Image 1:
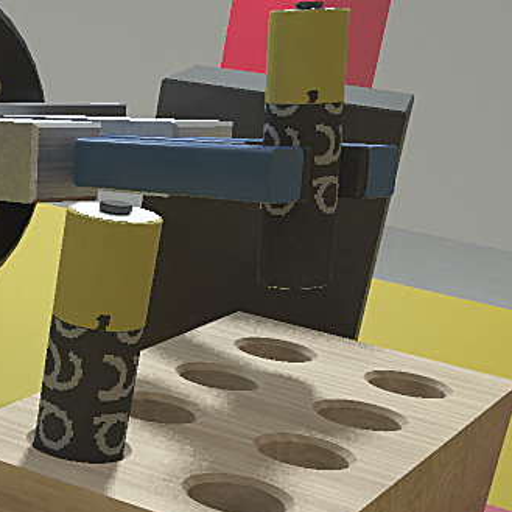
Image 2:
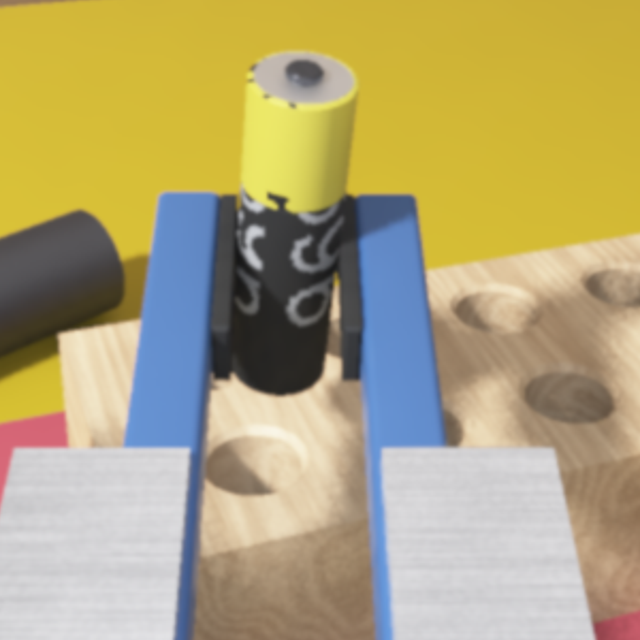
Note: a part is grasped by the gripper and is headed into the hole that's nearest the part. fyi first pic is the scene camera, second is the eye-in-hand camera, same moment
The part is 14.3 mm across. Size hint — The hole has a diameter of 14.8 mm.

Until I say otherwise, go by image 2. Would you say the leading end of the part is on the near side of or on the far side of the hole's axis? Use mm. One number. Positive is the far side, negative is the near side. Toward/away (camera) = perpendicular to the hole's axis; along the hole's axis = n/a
4
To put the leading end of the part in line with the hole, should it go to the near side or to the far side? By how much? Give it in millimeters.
4 mm to the near side
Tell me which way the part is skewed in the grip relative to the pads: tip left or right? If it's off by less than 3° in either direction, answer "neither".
left
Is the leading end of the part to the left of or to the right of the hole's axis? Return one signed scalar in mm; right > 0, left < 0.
4
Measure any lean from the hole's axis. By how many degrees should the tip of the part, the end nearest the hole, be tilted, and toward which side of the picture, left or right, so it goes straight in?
4° to the right
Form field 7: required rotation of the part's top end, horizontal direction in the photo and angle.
Left, 4°
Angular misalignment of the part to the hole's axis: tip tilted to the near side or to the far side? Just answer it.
far side
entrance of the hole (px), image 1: (275, 349)
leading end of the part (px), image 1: (294, 282)
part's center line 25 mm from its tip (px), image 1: (301, 150)
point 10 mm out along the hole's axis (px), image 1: (285, 301)
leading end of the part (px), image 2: (277, 364)
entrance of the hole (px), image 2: (254, 459)
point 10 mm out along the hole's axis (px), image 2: (253, 406)
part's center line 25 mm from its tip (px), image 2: (289, 232)
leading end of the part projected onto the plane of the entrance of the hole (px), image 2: (277, 443)
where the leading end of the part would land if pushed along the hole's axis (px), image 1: (278, 356)
